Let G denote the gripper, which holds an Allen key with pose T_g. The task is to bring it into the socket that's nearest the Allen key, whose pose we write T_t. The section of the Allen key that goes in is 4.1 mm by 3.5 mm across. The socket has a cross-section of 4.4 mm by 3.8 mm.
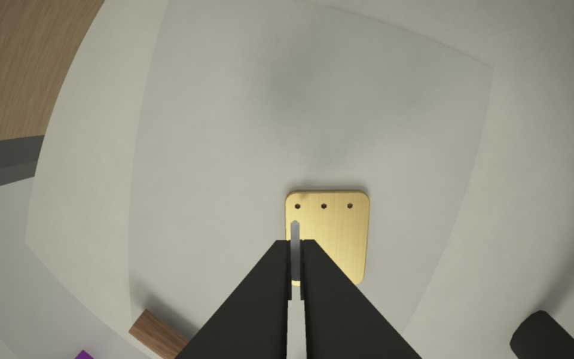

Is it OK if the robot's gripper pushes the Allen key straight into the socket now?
No. Swing the Allen key's tail end 3 degrees left, pivoting on its tip. Move the Allen key 4 mm closer to the camera. Then guide it straight in.

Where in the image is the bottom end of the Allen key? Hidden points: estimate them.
(294, 222)

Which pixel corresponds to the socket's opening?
(297, 206)

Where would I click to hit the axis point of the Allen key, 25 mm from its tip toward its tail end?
(295, 238)

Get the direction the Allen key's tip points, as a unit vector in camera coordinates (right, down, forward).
[0.02, -0.18, 0.98]

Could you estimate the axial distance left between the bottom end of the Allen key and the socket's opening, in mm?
24

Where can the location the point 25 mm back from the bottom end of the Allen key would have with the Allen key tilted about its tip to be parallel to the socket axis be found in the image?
(292, 238)

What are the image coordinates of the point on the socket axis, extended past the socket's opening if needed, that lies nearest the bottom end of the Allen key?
(296, 217)

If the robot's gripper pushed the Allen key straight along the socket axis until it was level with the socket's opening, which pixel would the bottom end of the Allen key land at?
(296, 211)

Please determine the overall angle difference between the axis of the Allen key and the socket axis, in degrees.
3
